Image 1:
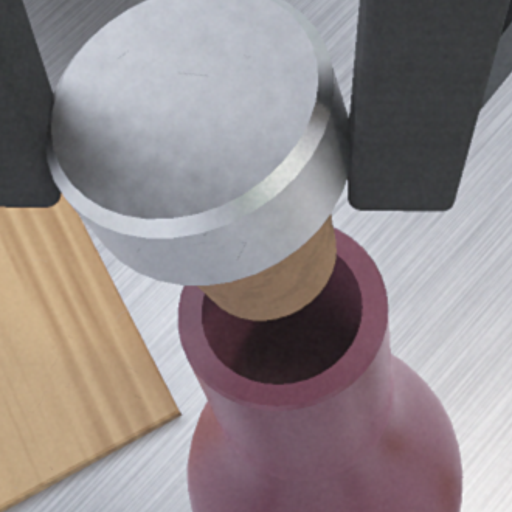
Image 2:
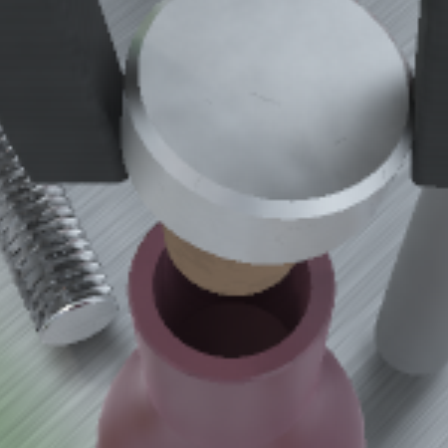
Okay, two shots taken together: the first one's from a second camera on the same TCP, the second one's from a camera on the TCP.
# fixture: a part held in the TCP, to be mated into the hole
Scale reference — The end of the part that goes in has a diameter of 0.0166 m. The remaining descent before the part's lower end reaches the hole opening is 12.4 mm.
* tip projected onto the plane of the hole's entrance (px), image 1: (281, 308)
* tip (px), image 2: (232, 232)
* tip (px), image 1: (267, 255)
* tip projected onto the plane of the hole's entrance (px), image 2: (232, 283)

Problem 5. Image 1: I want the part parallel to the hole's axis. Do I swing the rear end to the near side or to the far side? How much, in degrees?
near side, 1.8 degrees
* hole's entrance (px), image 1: (281, 308)
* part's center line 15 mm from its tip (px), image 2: (254, 156)

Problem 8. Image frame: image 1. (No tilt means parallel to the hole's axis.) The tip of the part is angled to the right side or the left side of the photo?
It is angled to the right side.

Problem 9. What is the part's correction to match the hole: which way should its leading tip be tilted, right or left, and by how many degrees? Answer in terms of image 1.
Left, 7.0 degrees

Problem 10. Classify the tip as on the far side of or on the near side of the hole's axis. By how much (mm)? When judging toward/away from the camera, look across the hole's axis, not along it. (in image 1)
0.0 mm
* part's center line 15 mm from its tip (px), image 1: (224, 177)
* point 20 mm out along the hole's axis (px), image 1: (257, 217)
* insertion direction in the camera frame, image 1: [0.12, 0.45, 0.89]
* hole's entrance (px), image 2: (232, 283)
